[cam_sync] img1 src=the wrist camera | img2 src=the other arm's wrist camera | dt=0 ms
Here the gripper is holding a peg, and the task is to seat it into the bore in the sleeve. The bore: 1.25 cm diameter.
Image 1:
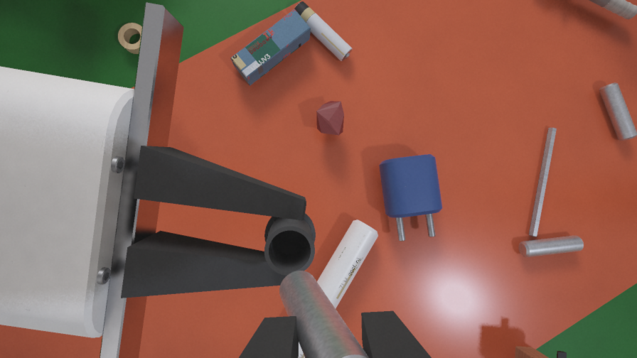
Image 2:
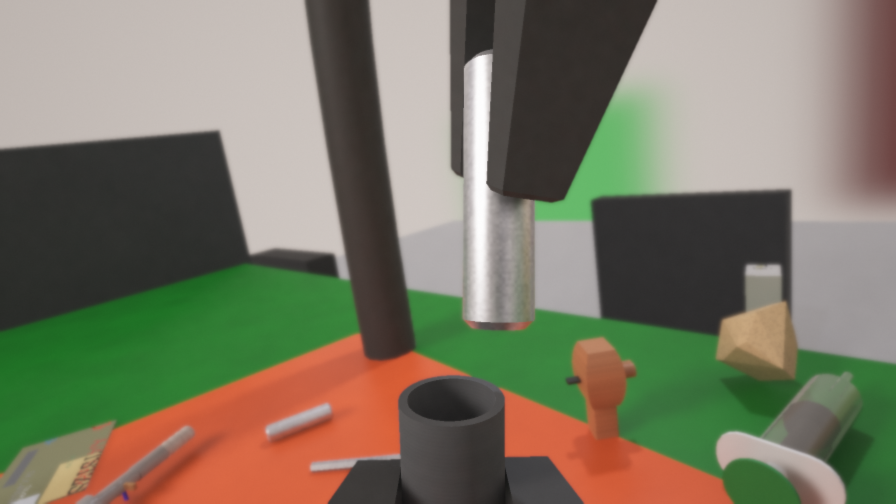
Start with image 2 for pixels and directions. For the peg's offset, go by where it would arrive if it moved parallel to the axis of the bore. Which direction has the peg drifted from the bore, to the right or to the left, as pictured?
It has drifted to the right.

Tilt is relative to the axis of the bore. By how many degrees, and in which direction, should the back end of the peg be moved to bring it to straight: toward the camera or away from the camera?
13.3°, toward the camera

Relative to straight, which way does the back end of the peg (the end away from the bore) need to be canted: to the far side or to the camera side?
Camera side

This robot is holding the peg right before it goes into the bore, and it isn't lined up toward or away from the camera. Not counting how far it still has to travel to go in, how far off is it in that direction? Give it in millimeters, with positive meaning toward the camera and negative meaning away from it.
-3.6 mm

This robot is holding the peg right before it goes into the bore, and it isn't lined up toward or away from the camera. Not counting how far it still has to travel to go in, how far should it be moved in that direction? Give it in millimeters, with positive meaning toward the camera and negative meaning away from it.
+3.6 mm

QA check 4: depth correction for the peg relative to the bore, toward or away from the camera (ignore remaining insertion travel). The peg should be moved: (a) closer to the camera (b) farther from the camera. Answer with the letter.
a
